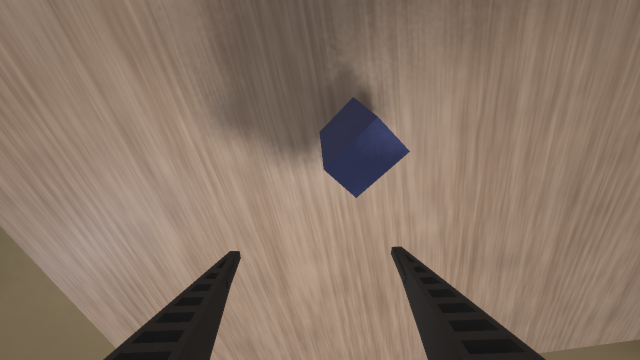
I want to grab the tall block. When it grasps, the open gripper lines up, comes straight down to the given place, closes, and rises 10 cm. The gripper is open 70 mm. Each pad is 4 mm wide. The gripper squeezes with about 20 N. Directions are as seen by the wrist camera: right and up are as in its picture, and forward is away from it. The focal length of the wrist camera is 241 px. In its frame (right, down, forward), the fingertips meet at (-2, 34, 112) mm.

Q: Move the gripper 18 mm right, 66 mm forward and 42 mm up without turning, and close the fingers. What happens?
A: It slips out as the fingers close.

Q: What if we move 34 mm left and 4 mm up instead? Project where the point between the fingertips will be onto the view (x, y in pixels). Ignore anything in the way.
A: (242, 242)

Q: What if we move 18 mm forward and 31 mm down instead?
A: (316, 299)

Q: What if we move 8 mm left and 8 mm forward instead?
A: (299, 247)

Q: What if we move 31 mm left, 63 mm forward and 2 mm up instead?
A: (275, 223)
